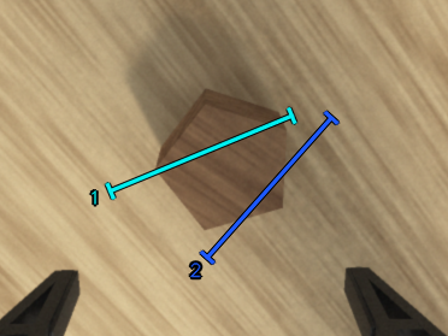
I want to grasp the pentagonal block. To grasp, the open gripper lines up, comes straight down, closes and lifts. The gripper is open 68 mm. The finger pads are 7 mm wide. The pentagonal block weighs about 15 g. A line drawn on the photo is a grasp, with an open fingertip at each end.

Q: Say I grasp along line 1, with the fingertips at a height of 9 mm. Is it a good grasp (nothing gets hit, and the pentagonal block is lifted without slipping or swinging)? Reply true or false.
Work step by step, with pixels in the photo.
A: Open fingertips: (110, 191) and (291, 115)
Way in: clear.
The fingers overlap it by 11 mm from their tips.
Width at the pads: 43 mm
Once gripped, the pads press on it head-on.
Weight: about 15 g
Center of mass: (226, 158), 5 mm horizontally from the middle of where it's gripped
The pads can hold that.
Answer: true
